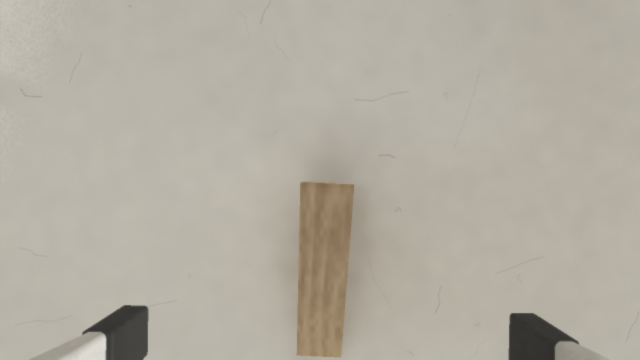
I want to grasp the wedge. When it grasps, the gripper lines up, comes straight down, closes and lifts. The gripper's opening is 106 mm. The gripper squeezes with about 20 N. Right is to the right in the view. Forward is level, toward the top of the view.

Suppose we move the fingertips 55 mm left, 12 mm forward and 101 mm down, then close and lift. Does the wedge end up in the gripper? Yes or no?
No
